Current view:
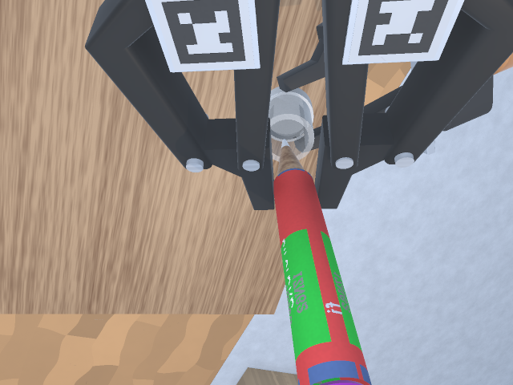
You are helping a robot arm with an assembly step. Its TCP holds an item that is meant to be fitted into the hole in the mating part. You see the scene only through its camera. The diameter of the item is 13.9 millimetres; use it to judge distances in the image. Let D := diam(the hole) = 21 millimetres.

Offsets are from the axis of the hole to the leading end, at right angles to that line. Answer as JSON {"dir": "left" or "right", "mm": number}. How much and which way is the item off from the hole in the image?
{"dir": "left", "mm": 1}

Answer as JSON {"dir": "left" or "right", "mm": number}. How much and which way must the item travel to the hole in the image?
{"dir": "right", "mm": 1}

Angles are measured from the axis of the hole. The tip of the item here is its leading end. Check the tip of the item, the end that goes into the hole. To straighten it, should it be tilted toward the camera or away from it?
Away from it

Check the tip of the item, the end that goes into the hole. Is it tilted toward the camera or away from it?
Toward the camera

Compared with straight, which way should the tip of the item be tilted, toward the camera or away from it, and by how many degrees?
Away from the camera, 3°

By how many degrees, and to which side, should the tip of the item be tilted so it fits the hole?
5° to the right

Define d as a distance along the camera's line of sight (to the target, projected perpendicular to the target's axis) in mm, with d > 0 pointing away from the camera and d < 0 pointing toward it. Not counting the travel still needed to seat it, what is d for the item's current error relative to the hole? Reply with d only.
-14
